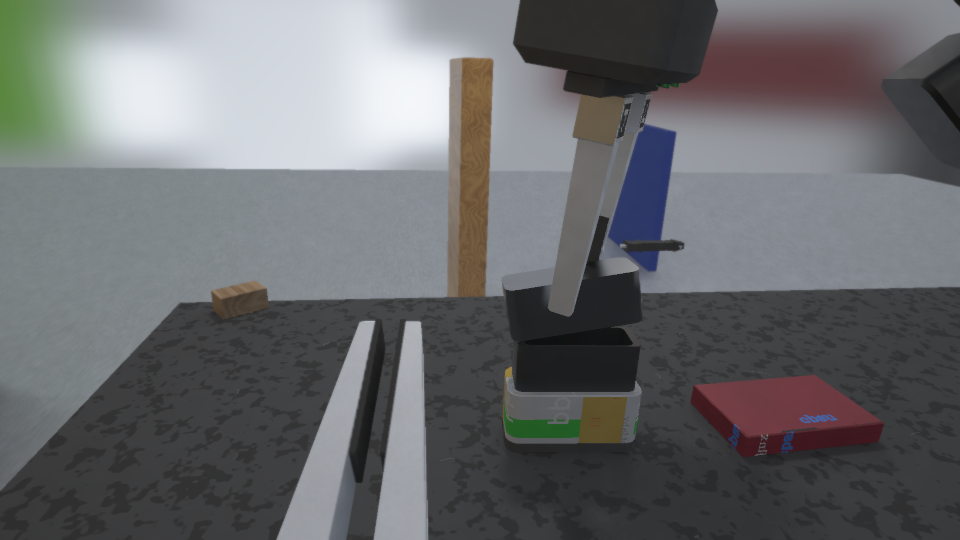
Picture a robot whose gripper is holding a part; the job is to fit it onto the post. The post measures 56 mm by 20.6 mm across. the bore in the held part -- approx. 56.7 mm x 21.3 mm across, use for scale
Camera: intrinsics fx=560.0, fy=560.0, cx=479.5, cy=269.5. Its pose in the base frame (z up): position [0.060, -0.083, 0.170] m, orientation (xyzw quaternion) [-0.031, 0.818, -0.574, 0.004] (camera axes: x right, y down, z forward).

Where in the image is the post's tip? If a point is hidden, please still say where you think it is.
[576, 336]
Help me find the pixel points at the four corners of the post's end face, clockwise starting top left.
[513, 325], [629, 326], [642, 346], [518, 346]
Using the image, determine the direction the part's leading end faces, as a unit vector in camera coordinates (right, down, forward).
[0.14, 0.95, 0.28]
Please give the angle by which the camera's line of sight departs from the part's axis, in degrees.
67 deg
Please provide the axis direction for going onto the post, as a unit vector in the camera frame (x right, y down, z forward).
[-0.03, 0.94, 0.34]
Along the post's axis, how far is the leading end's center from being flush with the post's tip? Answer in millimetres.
5.6 mm
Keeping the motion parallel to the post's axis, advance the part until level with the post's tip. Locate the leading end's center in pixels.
[572, 333]
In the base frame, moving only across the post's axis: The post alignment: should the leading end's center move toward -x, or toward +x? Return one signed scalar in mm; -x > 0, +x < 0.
1.5
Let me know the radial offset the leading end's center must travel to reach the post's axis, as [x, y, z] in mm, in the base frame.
[-1.5, 2.3, 0.0]
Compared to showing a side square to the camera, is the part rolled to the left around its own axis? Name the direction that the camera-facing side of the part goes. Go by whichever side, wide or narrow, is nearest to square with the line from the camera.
no
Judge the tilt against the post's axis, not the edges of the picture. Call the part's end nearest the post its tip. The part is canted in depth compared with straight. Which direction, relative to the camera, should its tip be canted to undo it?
Away from the camera
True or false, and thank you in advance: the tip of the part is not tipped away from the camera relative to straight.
True
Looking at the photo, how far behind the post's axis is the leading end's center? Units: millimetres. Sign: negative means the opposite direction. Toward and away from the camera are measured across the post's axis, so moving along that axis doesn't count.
2.1
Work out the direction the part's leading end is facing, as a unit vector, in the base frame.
[-0.17, 0.05, -0.98]
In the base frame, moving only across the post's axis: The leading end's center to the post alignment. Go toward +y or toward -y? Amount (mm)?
+y, 2.3 mm
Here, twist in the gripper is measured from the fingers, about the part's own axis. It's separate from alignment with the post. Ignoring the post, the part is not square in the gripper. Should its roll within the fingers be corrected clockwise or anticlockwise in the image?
Clockwise
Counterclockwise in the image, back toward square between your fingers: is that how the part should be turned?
No
